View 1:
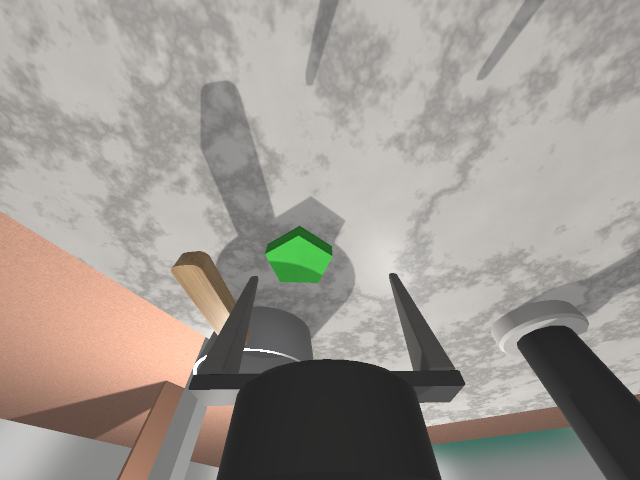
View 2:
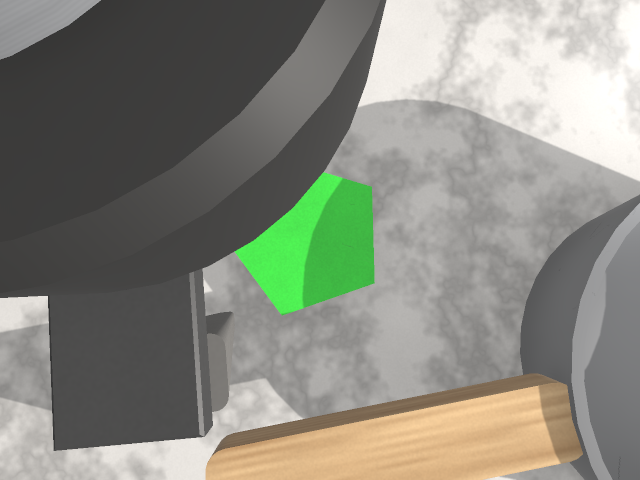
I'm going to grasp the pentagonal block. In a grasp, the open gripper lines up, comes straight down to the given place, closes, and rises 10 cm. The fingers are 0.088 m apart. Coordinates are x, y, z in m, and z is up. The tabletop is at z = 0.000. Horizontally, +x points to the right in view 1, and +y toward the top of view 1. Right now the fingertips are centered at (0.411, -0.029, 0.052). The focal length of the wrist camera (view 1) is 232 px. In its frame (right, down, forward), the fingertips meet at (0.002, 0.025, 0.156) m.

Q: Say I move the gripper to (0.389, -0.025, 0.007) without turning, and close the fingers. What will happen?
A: It slips out as the fingers close.

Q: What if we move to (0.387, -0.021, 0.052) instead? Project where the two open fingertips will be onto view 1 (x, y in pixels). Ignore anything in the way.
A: (219, 269) and (354, 266)

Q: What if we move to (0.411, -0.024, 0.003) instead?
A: (269, 229) and (375, 226)

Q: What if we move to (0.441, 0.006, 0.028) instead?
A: (302, 213) and (435, 210)

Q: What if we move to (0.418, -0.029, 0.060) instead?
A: (266, 286) and (402, 283)
